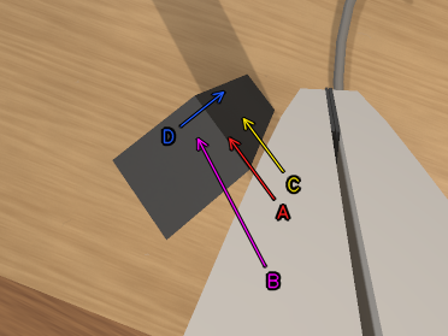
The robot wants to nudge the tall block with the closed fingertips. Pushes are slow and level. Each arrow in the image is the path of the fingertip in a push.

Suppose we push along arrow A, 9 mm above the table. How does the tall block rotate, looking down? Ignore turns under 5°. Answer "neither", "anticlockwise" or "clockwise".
clockwise
